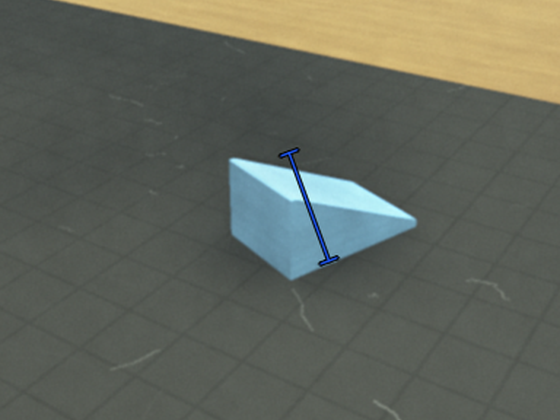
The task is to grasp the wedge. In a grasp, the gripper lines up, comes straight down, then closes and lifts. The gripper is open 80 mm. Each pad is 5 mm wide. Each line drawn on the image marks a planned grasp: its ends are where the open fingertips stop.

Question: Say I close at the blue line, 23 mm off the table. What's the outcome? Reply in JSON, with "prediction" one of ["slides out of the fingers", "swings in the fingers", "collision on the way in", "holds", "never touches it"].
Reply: {"prediction": "slides out of the fingers"}
